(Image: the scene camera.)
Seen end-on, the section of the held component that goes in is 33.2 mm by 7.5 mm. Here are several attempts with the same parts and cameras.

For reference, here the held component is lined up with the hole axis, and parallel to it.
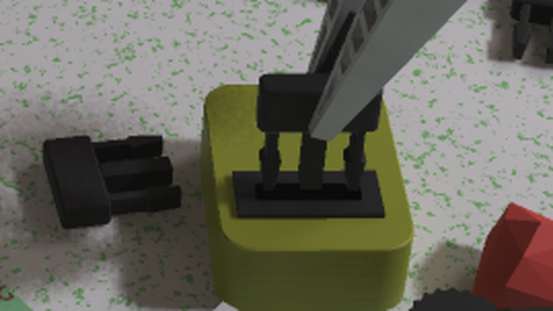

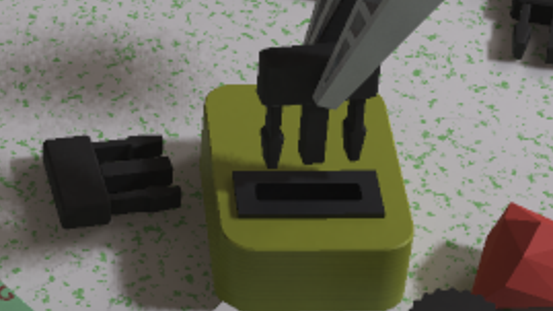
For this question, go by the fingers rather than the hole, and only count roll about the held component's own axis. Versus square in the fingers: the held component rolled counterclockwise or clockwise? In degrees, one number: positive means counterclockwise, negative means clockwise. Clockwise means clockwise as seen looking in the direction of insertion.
0

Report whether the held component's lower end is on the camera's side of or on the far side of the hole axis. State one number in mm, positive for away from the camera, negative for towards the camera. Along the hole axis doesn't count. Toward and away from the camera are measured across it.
7.6

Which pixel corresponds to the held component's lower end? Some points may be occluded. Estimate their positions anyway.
(310, 157)

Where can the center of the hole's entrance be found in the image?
(308, 191)

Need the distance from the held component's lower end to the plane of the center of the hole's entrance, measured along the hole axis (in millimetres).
7.6 mm

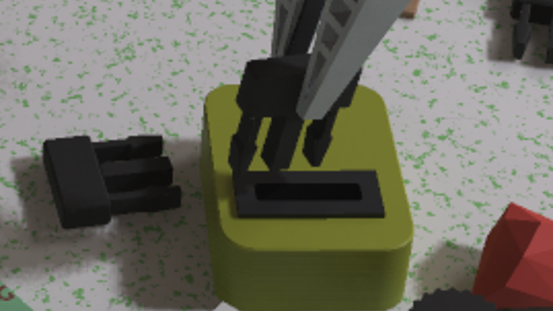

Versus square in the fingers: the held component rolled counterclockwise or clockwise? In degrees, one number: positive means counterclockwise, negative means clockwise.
0

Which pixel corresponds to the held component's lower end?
(274, 163)

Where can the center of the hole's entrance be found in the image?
(308, 191)

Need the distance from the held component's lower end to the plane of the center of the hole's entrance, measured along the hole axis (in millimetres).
10.4 mm

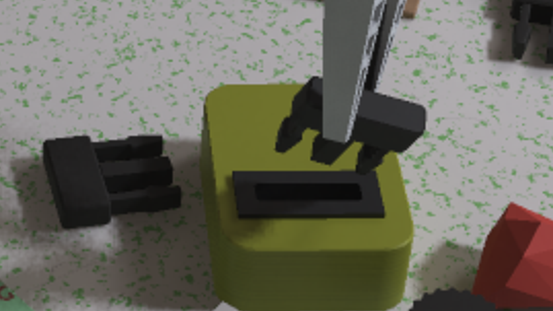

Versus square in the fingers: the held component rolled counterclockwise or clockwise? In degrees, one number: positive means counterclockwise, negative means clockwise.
30

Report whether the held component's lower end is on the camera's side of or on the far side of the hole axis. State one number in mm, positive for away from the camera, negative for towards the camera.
1.4

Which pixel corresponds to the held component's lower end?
(321, 152)

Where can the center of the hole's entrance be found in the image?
(308, 191)

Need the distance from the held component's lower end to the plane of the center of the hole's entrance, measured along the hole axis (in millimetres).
15.7 mm

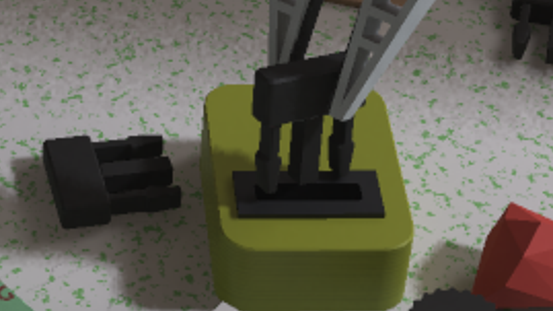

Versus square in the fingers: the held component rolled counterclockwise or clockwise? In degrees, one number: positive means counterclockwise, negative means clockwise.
-27

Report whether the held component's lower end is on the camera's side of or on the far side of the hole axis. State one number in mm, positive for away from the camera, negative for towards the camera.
2.8

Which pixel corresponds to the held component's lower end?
(302, 179)

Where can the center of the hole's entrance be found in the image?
(308, 191)

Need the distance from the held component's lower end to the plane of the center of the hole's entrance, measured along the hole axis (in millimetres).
2.6 mm
